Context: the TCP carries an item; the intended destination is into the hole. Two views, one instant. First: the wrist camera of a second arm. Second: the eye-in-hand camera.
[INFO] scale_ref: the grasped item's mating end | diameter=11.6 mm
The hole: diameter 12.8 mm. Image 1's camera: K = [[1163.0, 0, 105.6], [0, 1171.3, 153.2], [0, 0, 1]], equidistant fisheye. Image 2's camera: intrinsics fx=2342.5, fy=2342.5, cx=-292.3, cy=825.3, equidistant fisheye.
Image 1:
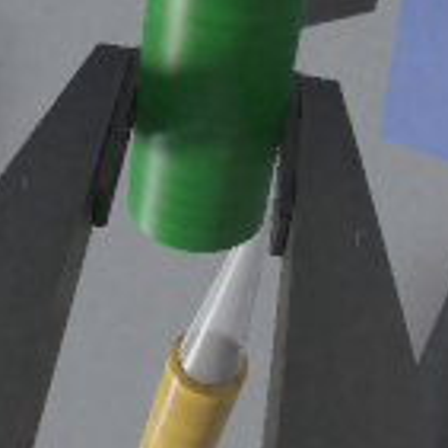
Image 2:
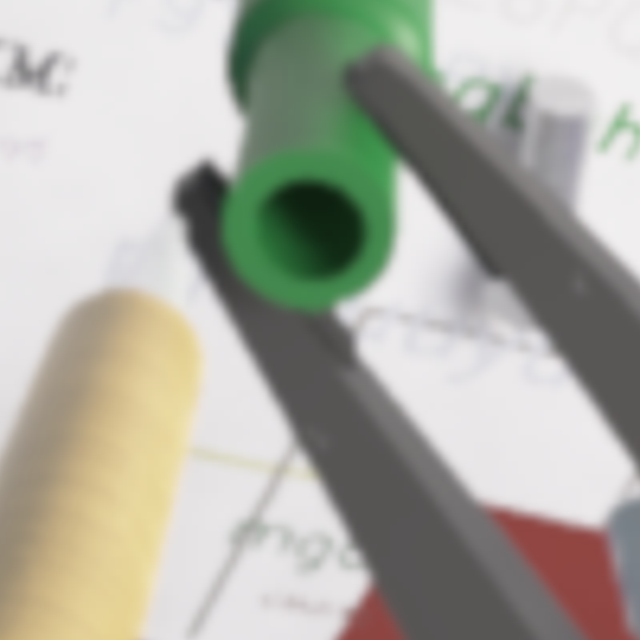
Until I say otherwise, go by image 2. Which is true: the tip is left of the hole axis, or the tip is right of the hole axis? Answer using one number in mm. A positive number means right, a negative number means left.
-15.3

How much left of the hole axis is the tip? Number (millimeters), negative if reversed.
15.3

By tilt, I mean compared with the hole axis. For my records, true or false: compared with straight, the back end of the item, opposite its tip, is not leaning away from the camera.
True

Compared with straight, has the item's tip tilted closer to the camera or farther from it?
Farther from the camera.

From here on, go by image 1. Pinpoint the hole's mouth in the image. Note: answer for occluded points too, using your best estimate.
(196, 203)

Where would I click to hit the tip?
(269, 193)

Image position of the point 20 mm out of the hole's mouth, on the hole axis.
(181, 300)

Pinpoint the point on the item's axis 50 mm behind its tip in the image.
(204, 373)

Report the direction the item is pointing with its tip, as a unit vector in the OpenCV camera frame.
[0.13, -0.68, -0.72]

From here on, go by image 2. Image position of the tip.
(170, 223)

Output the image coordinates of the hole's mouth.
(310, 230)

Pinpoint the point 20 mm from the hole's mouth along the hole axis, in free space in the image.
(300, 308)

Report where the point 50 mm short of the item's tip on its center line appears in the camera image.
(120, 379)

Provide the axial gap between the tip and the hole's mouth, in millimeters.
5.7 mm

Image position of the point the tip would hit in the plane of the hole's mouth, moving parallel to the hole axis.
(175, 202)

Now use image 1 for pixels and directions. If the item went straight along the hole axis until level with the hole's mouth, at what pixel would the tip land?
(275, 164)
